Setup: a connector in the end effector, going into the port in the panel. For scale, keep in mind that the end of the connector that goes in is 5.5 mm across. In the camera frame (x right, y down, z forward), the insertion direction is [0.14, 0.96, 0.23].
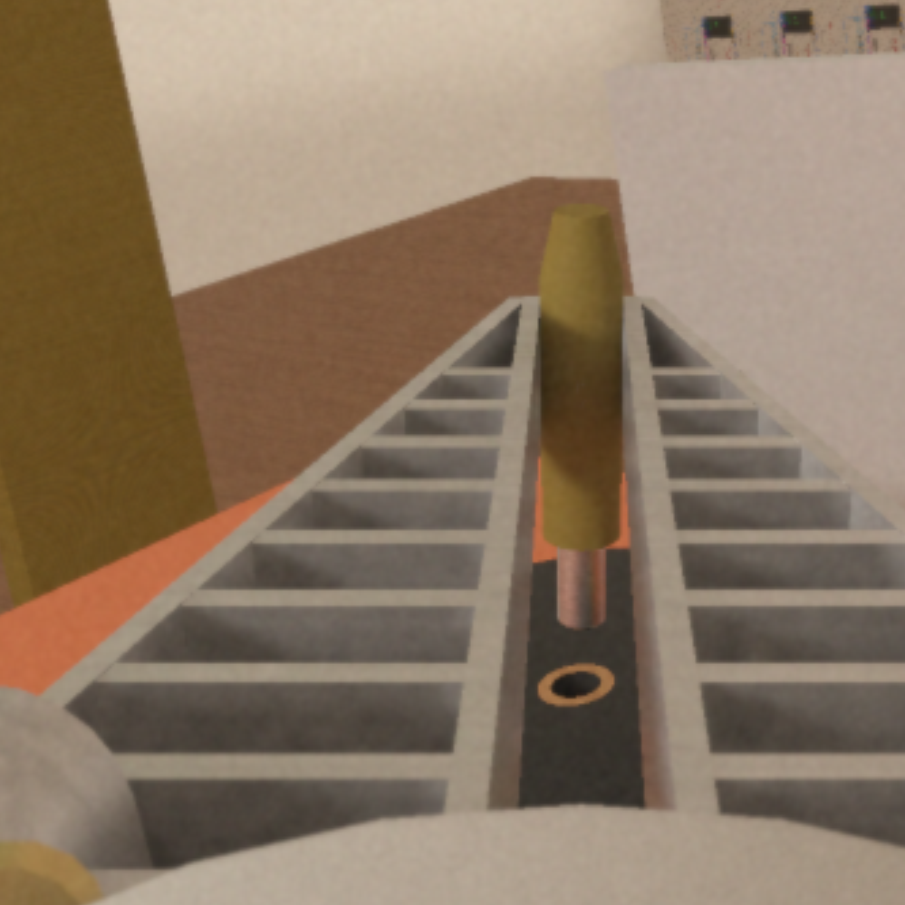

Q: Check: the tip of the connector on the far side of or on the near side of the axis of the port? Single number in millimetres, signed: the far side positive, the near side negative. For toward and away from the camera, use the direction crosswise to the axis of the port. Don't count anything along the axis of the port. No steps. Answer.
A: -4
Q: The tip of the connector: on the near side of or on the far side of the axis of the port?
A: Near side
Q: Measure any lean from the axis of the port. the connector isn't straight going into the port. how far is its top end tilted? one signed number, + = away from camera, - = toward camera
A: -3°
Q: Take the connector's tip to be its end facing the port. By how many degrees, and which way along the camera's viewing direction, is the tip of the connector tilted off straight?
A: 3° away from the camera
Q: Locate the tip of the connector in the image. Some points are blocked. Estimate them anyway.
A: x=581, y=622
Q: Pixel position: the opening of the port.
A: x=575, y=684
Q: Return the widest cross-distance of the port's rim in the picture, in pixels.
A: 52
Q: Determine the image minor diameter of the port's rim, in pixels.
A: 26
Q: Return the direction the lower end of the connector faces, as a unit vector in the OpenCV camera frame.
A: [0.00, 0.96, 0.28]
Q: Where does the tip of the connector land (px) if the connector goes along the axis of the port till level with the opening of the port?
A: x=593, y=699
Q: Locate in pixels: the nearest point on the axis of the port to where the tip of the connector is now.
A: x=563, y=608
